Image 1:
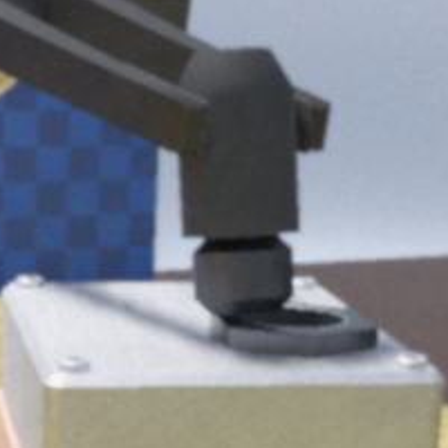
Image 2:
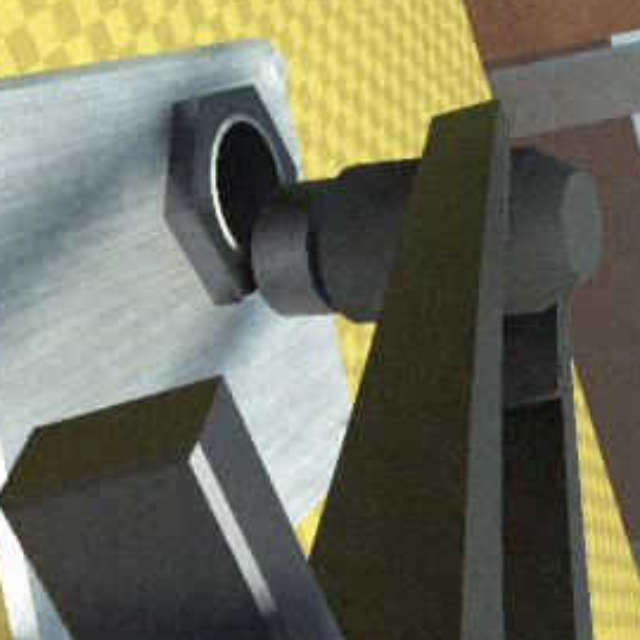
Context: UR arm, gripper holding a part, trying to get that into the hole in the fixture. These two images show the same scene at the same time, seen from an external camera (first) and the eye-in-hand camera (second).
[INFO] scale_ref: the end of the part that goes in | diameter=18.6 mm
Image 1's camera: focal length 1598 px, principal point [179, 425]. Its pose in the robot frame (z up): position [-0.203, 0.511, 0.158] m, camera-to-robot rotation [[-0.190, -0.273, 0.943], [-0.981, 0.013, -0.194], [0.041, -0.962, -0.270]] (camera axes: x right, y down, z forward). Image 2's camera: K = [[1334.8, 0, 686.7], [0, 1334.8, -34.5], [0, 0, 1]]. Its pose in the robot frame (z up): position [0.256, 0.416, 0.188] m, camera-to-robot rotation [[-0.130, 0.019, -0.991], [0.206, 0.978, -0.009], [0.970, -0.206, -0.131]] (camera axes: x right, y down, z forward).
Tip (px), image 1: [245, 311]
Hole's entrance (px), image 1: [292, 317]
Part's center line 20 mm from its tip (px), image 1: [239, 202]
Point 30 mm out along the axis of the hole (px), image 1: [302, 154]
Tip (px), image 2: [274, 250]
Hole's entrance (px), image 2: [250, 188]
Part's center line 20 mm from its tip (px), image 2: [400, 239]
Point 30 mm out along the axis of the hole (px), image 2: [452, 147]
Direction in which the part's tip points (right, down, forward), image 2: [-0.95, 0.13, 0.28]
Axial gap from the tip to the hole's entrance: 1 mm
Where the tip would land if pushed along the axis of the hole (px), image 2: [266, 252]
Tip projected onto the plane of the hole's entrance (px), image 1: [244, 318]
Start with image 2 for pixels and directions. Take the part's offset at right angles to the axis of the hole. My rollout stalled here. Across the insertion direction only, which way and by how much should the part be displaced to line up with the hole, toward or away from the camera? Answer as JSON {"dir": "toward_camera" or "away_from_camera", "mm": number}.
{"dir": "toward_camera", "mm": 2}
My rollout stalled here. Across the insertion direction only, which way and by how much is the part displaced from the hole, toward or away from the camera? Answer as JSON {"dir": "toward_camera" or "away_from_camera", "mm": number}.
{"dir": "away_from_camera", "mm": 2}
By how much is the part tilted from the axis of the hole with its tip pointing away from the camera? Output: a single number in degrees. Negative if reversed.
8
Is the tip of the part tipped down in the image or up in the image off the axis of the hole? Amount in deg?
5° up
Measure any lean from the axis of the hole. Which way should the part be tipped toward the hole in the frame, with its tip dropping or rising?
dropping
